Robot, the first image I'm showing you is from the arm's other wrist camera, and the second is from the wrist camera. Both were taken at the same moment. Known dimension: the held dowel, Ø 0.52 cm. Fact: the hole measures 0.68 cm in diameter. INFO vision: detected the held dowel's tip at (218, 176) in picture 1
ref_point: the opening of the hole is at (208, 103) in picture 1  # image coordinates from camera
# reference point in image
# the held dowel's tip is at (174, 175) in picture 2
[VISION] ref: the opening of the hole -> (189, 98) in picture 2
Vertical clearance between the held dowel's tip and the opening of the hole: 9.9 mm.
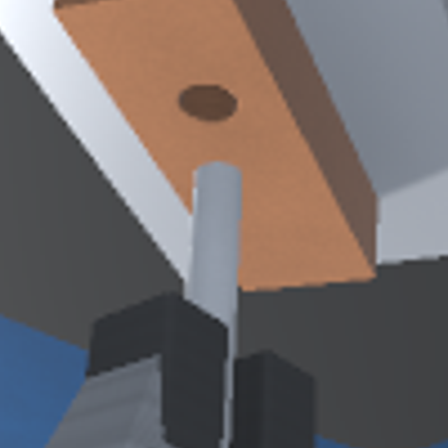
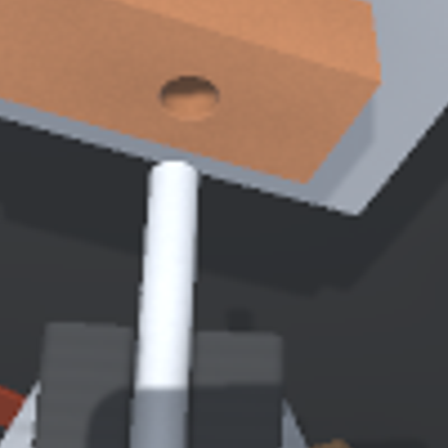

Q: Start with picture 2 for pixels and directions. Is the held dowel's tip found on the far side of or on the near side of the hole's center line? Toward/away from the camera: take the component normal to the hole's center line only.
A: far side

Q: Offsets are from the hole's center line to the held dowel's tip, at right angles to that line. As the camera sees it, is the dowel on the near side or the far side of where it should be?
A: the far side

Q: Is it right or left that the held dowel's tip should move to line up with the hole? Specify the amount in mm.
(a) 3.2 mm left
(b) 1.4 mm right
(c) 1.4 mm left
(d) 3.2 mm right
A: b

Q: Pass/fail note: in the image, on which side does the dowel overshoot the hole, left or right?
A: Left

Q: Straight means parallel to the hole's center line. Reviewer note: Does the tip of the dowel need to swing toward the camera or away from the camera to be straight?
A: The tip needs to swing 4° away from the camera.

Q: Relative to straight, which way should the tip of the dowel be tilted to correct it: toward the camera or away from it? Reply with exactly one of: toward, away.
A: away

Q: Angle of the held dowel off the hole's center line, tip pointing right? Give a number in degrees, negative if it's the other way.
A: +1

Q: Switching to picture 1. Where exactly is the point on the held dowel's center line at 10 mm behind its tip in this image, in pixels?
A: (213, 254)

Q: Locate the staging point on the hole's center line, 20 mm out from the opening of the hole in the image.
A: (186, 254)

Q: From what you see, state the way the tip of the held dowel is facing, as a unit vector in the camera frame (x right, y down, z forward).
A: [0.07, -0.71, 0.70]

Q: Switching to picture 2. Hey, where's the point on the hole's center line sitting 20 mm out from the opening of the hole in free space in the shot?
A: (185, 240)

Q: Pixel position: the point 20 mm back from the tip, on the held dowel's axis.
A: (164, 338)

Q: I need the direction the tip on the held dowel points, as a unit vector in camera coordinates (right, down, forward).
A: [0.07, -0.71, 0.70]

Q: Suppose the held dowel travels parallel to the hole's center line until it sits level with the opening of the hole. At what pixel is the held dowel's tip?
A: (177, 108)

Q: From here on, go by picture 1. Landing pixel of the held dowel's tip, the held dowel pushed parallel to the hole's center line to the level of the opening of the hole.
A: (228, 104)

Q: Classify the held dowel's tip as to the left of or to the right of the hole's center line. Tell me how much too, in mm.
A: right, 2.2 mm

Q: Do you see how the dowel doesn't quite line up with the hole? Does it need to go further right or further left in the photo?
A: It needs to go further left.
